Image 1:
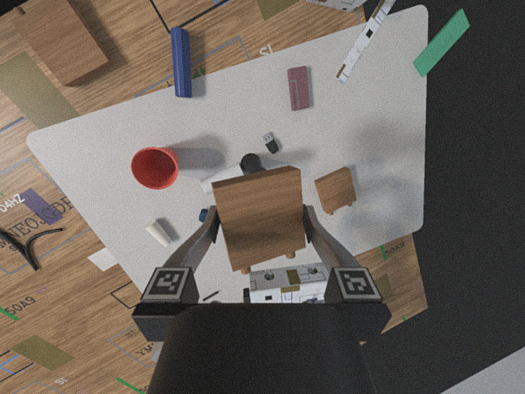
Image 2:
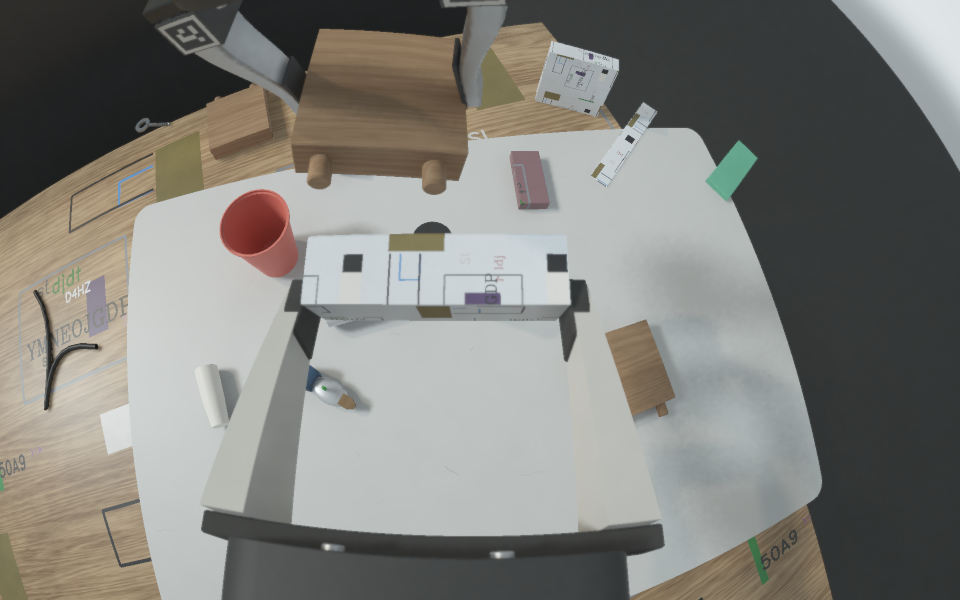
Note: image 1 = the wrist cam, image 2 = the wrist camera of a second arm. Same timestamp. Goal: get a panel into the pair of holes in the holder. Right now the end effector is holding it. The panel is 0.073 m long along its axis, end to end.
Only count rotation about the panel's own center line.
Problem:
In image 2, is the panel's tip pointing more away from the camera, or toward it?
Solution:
toward

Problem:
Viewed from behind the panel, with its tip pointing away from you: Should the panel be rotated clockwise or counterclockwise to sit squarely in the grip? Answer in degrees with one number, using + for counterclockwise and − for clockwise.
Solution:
-19

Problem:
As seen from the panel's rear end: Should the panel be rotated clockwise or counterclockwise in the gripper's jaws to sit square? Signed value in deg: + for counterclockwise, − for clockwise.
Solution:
-19

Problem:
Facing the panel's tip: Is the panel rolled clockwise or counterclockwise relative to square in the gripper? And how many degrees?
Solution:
19° clockwise

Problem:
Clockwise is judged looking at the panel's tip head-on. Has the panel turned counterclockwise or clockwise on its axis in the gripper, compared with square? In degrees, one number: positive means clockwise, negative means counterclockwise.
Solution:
+19
